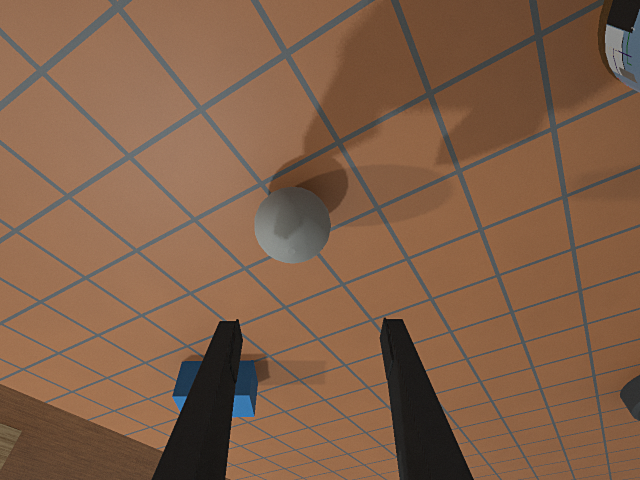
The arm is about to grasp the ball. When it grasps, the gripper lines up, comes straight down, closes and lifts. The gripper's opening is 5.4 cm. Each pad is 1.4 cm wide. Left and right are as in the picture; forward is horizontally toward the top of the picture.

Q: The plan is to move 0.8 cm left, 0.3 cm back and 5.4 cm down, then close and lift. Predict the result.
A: It's held firmly, and lifts cleanly.

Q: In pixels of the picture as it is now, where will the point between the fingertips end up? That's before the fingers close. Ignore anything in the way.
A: [295, 241]

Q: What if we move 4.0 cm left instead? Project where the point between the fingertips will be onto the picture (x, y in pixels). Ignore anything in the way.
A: [208, 330]

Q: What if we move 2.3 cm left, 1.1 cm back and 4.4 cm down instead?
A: [265, 267]
